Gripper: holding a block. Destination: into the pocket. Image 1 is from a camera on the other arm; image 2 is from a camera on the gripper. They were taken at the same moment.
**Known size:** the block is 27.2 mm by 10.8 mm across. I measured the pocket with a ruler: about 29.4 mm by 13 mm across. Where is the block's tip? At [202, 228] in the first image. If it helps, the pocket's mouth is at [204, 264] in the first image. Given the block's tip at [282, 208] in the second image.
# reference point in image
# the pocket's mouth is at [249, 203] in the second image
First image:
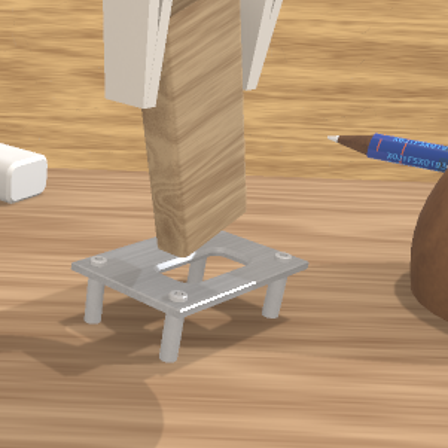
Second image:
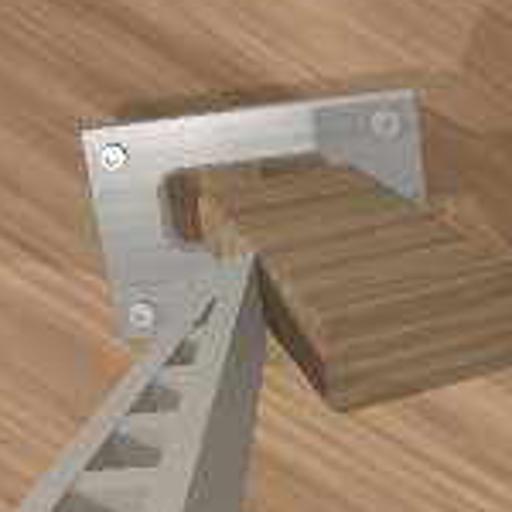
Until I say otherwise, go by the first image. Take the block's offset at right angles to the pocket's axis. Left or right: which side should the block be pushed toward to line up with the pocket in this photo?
right
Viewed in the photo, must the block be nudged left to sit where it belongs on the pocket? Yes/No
No
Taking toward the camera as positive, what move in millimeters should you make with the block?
-6.6 mm
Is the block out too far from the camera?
No
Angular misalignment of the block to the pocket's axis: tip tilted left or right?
right
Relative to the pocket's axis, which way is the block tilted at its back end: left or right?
left
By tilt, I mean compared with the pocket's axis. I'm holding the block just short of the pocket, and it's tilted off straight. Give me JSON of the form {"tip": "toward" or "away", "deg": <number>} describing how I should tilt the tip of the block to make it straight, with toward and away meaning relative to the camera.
{"tip": "toward", "deg": 15}
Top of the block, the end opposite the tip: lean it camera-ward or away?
Away
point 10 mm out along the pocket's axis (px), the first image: [210, 231]
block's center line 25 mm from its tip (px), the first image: [196, 146]
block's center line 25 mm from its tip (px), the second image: [330, 251]
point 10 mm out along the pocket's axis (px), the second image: [244, 219]
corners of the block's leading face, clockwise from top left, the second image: [196, 193], [356, 161], [363, 223], [206, 256]
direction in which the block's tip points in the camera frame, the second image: [-0.31, -0.21, 0.93]
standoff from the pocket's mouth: 12.7 mm
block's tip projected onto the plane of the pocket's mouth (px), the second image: [286, 187]
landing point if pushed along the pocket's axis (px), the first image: [194, 271]
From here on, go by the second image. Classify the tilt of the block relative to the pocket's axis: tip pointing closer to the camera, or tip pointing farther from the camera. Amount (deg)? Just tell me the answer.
6° farther
